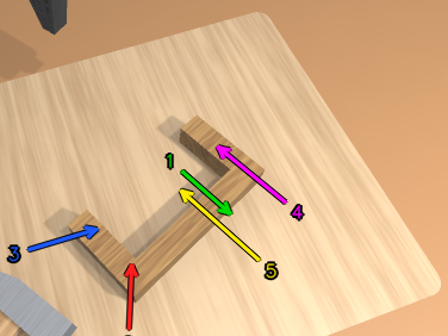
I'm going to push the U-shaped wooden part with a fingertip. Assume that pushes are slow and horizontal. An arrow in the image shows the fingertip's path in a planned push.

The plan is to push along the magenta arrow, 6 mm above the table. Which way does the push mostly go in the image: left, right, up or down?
left

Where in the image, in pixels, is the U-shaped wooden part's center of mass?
(178, 212)

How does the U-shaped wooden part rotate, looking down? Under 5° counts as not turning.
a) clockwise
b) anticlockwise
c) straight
b
